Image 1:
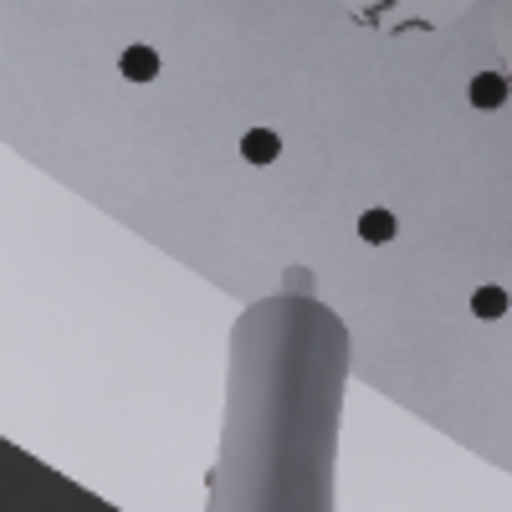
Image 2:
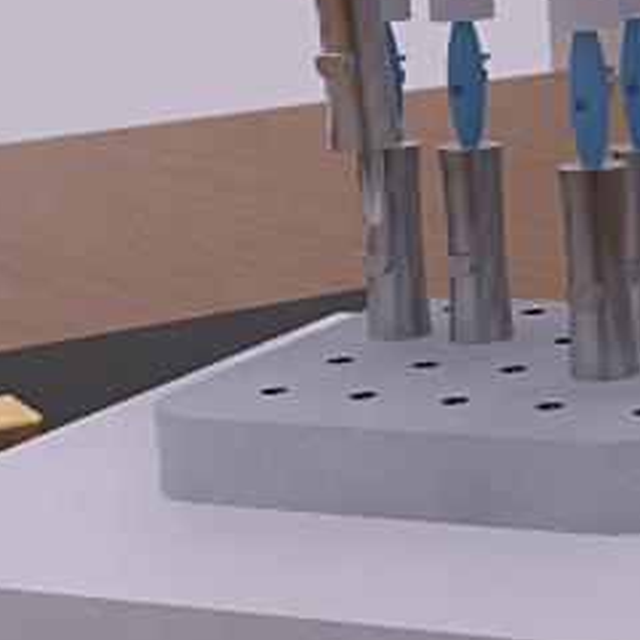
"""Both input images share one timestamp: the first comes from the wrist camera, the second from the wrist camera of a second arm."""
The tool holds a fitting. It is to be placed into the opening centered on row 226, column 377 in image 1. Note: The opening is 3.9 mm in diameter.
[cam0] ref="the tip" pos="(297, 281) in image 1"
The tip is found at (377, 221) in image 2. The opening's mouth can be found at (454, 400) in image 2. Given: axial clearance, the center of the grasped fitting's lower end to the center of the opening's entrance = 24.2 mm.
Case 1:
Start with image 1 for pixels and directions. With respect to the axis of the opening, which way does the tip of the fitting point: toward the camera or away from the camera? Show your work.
If it were straight, the fitting would be seen about 26° from end-on
It's seen about 30° from end-on
Its tail end leans 30 - 26 = 4° away from the camera, so its tip points toward the camera
Final answer: Toward
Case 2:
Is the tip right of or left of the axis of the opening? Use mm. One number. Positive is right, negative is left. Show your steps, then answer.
Tip at (297, 281), opening at (377, 226)
Gap along the axis ≈ 24.2 mm
Pushed straight in, it lands at (294, 173)
Its miss has a component of 78.9 px left
Scale that way ≈ 10.33 px/mm
Offset = 78.9 / 10.33 = 7.6 mm
Final answer: -7.6
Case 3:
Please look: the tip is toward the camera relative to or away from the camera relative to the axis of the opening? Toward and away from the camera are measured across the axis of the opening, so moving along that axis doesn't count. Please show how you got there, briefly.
Image 1: tip at (297, 281), opening at (377, 226)
Image 2: tip at (377, 221), opening at (454, 400)
Let g be the gap along the axis, d the offset away from image 1's camera, and s the offset to the right in image 1
s ≈ -7.6 mm
In image 1 it looks 3.8 mm out along the axis: 0.41 g + 0.91 d + 0.05 s = 3.8
In image 2 it looks 24.6 mm out along the axis: 0.97 g - 0.24 d + 0.05 s = 24.6
Solving: g = 24.2 mm, d = -6.3 mm
Final answer: Toward
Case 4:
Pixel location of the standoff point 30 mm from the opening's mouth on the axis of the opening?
(395, 372)
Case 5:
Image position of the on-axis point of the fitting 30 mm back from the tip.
(273, 491)
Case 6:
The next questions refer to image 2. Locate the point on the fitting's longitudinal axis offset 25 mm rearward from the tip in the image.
(353, 39)
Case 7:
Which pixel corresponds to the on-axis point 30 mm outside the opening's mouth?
(440, 180)
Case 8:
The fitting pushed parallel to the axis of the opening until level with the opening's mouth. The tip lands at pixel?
(389, 397)
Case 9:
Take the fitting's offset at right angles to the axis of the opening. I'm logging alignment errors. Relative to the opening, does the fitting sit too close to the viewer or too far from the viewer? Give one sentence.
It sits too far from the viewer.
